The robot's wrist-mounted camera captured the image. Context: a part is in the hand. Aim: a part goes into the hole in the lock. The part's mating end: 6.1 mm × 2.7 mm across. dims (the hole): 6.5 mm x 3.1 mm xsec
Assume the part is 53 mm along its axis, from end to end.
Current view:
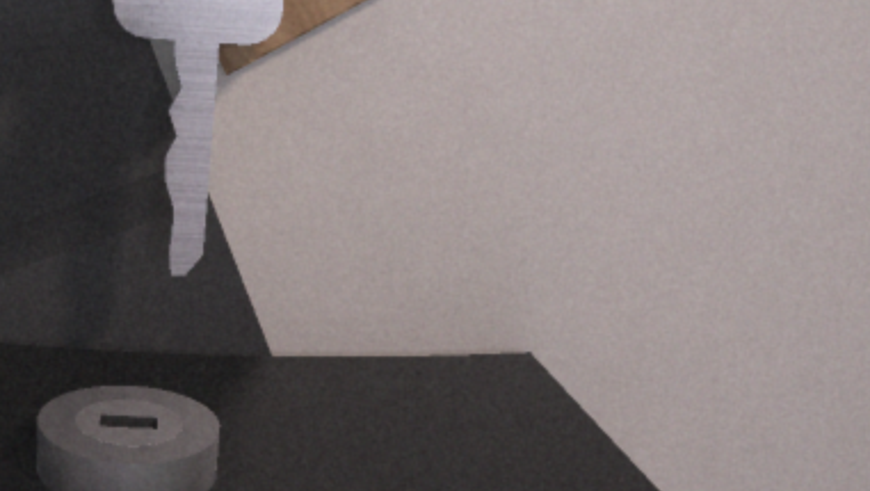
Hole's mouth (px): (128, 422)
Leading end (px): (177, 272)
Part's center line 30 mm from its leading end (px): (194, 50)

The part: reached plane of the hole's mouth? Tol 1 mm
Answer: No
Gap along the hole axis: 10 mm
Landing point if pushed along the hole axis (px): (173, 342)
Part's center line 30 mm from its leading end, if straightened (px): (190, 51)

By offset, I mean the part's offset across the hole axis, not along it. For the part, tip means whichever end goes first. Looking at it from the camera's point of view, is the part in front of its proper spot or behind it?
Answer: behind

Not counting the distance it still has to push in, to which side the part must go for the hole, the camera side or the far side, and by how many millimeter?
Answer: To the camera side, 26 mm.
